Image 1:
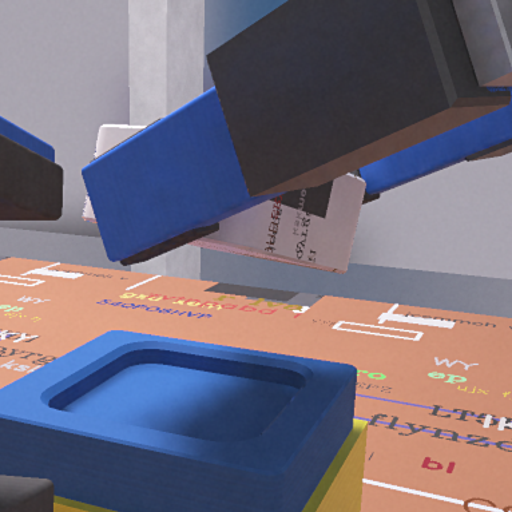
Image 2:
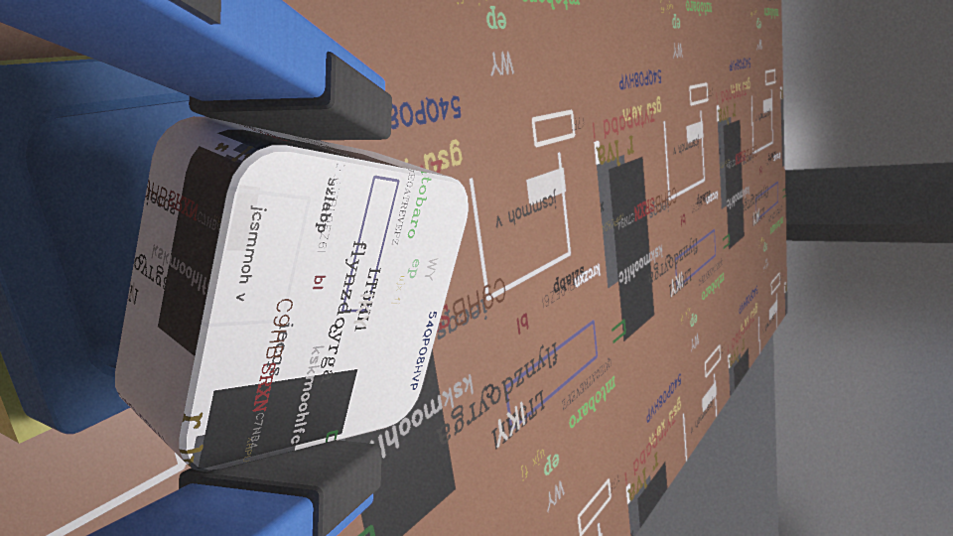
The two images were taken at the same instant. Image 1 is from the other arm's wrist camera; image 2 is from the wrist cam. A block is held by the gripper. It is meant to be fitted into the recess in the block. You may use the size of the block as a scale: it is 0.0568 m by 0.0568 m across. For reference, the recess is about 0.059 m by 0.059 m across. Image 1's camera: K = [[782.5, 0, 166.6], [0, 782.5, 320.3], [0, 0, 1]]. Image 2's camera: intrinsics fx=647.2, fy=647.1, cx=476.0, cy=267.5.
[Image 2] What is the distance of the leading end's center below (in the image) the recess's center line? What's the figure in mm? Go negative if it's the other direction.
9.3
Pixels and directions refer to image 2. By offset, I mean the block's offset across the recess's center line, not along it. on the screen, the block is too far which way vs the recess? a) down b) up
a
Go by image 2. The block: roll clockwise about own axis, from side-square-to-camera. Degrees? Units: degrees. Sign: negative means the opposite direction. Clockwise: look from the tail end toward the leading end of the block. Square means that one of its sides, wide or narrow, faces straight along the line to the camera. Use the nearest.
-24
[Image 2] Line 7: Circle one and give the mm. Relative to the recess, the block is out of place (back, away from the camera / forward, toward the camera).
Forward, toward the camera, 2.8 mm
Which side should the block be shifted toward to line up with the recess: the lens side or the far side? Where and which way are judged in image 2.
the far side
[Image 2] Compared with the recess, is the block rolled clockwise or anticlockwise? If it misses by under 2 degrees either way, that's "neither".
Clockwise
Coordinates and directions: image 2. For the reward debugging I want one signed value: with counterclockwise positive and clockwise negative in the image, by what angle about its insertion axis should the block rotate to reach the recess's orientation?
19°
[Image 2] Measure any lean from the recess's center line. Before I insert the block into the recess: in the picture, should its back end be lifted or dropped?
Lifted
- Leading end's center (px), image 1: [214, 247]
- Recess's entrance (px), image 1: [182, 383]
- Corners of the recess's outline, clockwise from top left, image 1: [33, 401], [137, 339], [314, 366], [245, 444]
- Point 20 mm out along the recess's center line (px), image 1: [183, 314]
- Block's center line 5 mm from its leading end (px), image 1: [218, 229]
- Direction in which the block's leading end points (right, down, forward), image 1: [-0.20, 0.98, 0.08]
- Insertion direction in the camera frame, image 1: [0.00, 0.96, 0.28]
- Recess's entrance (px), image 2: [189, 224]
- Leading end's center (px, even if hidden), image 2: [270, 268]
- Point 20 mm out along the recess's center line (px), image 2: [235, 225]
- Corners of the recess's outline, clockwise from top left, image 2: [15, 121], [259, 90], [309, 295], [106, 384]
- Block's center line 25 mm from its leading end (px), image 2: [345, 311]
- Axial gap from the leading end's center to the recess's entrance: 37.6 mm
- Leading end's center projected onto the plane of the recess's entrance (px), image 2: [178, 262]
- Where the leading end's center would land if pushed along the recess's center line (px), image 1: [211, 377]
